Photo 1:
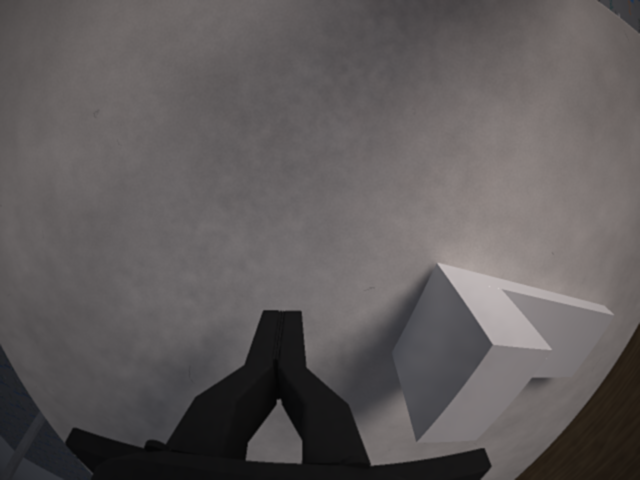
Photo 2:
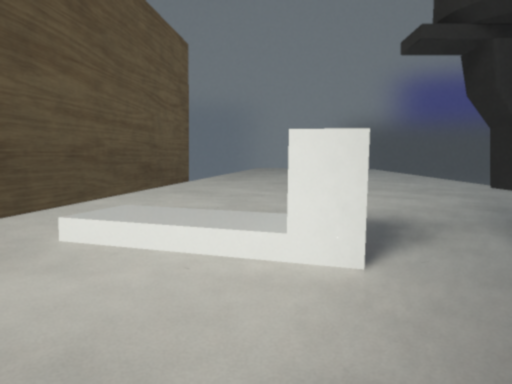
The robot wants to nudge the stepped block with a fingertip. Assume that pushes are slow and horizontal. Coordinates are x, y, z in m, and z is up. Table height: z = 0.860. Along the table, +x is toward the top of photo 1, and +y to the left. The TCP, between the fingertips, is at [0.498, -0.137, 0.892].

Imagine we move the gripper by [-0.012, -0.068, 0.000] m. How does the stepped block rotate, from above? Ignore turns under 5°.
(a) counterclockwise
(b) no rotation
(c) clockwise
b

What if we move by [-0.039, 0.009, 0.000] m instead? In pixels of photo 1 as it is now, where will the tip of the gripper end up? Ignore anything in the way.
[268, 398]

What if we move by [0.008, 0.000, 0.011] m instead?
[279, 336]

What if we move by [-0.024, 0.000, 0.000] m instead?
[287, 376]
